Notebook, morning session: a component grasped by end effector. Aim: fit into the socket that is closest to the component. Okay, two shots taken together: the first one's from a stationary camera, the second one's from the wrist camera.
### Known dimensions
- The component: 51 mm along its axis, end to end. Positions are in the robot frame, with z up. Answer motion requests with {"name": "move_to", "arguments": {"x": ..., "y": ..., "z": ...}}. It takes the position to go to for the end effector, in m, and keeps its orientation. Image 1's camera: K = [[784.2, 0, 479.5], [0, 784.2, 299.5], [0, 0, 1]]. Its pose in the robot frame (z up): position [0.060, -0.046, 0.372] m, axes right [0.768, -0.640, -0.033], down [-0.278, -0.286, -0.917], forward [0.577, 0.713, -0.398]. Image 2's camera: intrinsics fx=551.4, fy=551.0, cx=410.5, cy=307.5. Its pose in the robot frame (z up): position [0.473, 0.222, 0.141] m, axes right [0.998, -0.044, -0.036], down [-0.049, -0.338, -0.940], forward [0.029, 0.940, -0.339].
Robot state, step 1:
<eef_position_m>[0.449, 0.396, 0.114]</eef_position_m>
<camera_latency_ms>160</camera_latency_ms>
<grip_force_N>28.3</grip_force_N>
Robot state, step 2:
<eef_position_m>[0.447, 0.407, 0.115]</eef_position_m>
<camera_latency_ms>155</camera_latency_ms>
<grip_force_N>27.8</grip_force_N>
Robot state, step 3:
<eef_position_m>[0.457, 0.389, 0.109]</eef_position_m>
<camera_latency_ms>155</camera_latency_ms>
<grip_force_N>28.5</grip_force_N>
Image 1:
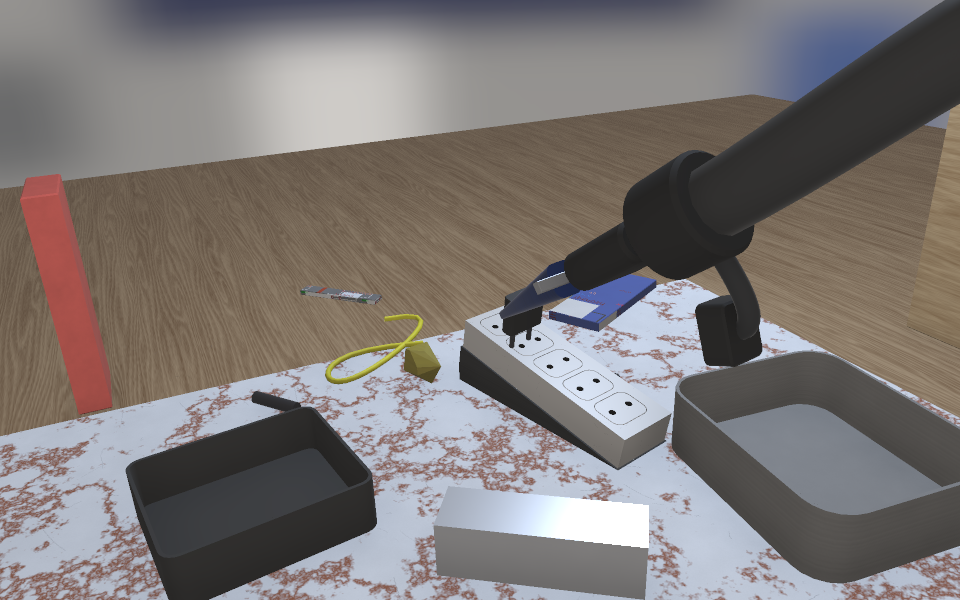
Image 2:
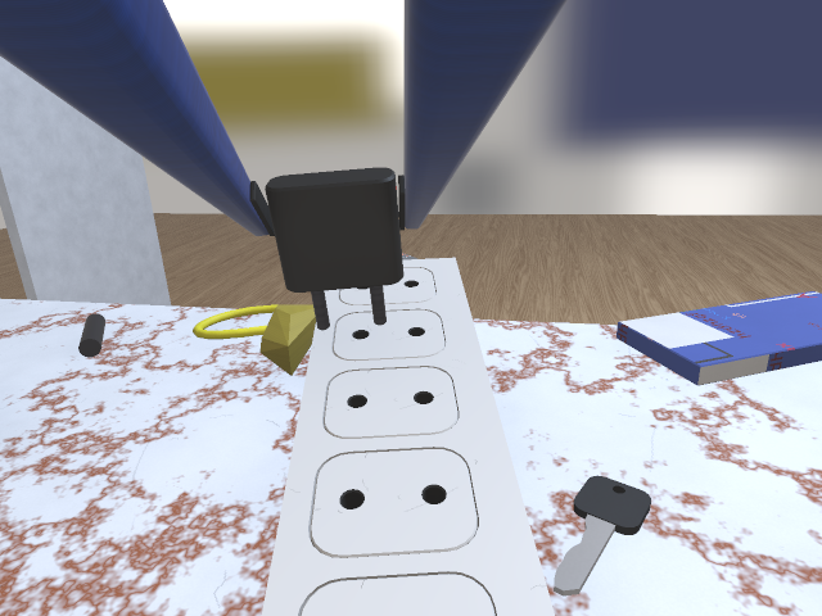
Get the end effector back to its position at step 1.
{"name": "move_to", "arguments": {"x": 0.449, "y": 0.396, "z": 0.114}}

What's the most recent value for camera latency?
155 ms
